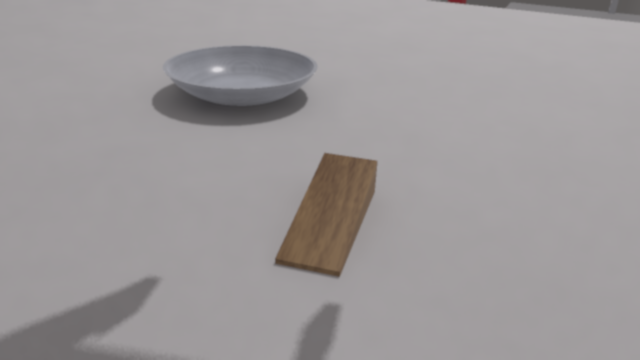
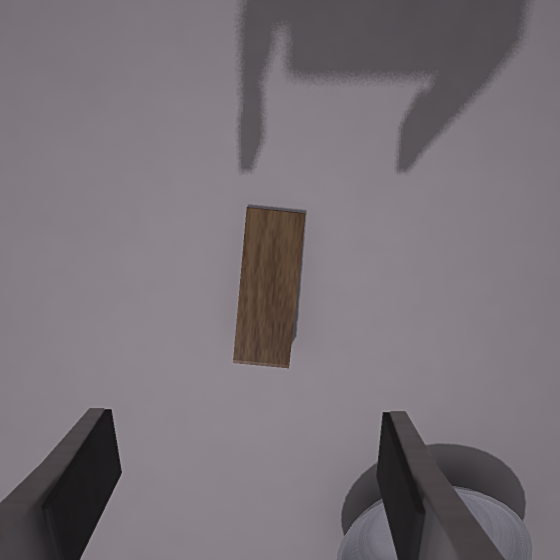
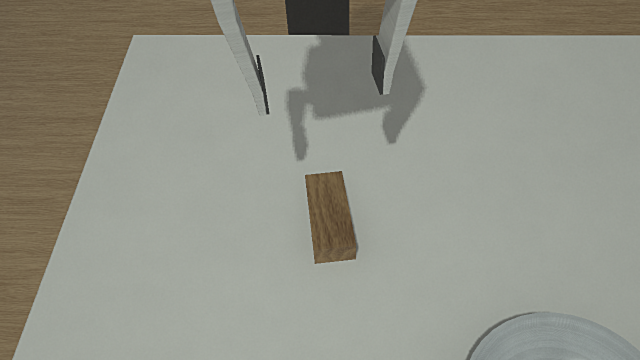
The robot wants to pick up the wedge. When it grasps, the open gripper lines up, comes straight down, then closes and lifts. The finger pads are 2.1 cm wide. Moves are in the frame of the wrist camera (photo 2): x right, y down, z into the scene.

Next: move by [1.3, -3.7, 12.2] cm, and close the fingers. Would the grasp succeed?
Yes.

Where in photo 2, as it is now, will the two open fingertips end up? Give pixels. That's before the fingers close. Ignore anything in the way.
[227, 290] and [350, 291]

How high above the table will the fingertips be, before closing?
0.5 cm

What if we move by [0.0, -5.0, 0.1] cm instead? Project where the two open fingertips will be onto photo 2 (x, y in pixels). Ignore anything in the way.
[119, 251] and [377, 253]

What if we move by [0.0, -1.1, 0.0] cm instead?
[117, 400] and [378, 403]

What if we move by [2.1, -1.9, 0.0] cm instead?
[195, 367] and [457, 370]
